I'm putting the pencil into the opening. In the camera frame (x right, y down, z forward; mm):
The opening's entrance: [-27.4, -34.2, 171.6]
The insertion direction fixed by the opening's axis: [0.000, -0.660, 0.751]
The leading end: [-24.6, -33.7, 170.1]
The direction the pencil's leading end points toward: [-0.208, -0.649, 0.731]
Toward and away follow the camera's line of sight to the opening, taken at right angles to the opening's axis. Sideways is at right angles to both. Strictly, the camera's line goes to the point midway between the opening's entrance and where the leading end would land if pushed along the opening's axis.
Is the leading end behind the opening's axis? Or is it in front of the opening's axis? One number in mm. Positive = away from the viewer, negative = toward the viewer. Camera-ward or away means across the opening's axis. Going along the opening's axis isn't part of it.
-1.3
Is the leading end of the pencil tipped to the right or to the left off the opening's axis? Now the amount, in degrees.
12 degrees left
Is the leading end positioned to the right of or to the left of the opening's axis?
Right
